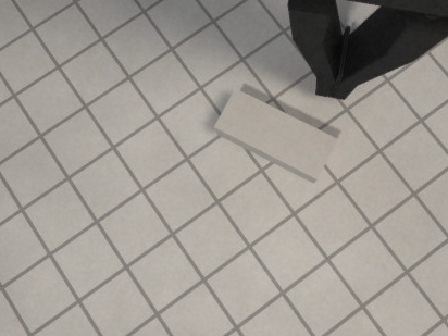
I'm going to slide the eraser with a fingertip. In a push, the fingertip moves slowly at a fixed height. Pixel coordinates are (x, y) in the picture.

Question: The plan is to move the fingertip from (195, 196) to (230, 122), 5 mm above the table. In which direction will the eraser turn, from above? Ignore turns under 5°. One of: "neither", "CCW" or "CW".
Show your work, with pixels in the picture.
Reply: In the picture, it goes mostly up.
The center of mass is at (275, 136).
The push's line passes left of the center of mass.
Pushing up, left of the center of mass, turns it clockwise.
Answer: CW
